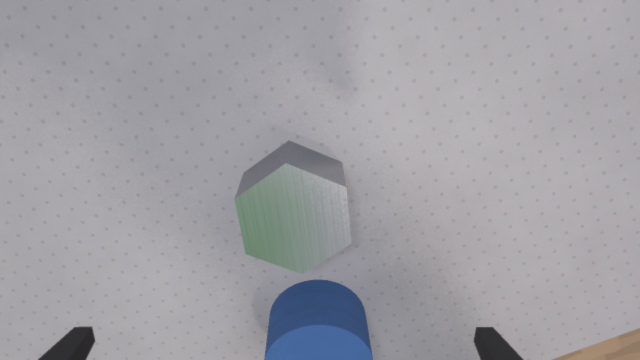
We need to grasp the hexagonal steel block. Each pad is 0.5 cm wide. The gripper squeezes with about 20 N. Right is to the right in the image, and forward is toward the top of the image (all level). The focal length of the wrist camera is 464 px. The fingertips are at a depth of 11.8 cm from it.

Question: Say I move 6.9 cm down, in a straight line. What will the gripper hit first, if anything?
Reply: Nothing
